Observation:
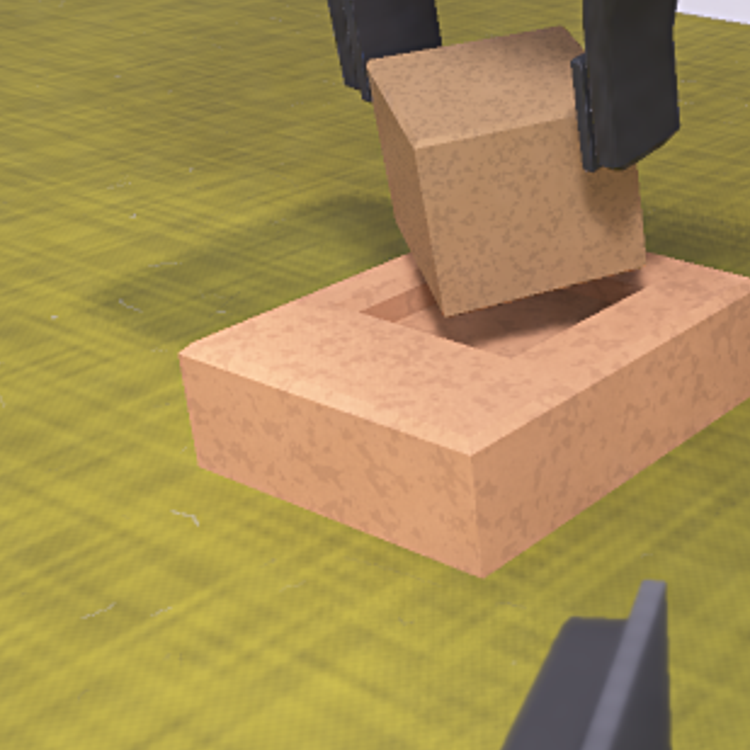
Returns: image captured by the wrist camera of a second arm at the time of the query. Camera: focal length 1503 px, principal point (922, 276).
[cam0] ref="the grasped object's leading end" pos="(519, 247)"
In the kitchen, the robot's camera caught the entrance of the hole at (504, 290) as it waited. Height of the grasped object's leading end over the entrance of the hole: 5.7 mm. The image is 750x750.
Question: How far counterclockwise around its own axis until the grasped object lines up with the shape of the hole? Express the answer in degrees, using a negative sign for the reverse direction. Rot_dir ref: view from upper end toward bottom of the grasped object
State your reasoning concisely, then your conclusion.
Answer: Across its bottom, its midline runs from (424, 269) to (608, 225)
Matched to the hole, that would run from (452, 290) to (580, 207)
So it's rolled about 32° clockwise
Final answer: 32
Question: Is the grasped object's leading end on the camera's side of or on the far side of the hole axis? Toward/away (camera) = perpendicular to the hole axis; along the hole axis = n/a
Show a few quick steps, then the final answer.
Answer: Bottom at (519, 247), hole at (504, 290)
Gap along the axis ≈ 5.7 mm
Pushed straight in, it lands at (521, 279)
Its miss has a component of 9.7 px away from the camera
Scale that way ≈ 2.33 px/mm
Offset = 9.7 / 2.33 = 4.2 mm
Final answer: Far side
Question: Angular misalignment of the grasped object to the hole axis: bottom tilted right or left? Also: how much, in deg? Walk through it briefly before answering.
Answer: Bottom at (519, 247)
30 mm back along its center line: (495, 81)
If it were straight, that would be at (504, 70)
The difference has a component of 10.7 px left
At about 6.64 px/mm, that's 10.7 / 6.64 = 1.6 mm
Its upper end leans asin(1.6 / 30) = 3° that way, so its bottom points right
Final answer: Right, 3°
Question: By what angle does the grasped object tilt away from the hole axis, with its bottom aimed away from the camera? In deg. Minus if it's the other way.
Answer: 9
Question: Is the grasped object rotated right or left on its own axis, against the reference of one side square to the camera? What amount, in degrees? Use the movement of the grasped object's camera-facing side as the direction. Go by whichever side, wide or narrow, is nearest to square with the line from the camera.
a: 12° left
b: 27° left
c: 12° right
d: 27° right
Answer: c
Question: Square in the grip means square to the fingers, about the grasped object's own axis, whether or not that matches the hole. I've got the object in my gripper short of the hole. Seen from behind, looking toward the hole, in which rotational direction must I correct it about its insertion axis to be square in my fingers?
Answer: Counter-clockwise
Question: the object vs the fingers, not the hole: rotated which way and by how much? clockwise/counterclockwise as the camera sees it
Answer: clockwise, 32°
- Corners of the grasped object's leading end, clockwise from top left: (402, 226), (579, 186), (640, 268), (449, 317)
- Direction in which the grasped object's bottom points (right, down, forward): [-0.02, 0.84, 0.54]
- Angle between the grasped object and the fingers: 0°
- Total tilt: 10°
